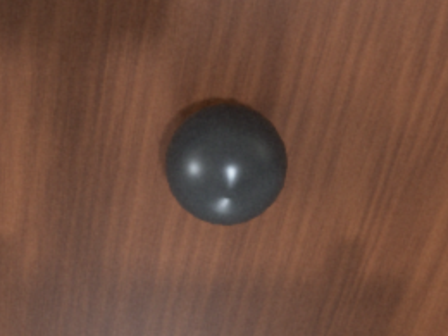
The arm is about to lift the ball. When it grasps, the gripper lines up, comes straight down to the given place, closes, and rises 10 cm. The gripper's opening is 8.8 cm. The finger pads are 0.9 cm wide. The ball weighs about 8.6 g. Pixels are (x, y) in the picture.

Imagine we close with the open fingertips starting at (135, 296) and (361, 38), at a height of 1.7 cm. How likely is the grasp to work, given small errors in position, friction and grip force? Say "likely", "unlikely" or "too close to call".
likely
